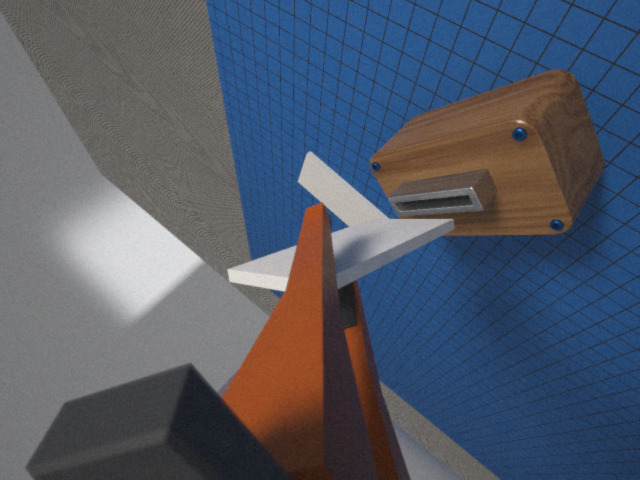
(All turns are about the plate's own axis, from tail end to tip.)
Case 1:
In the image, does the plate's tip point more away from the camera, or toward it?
Away
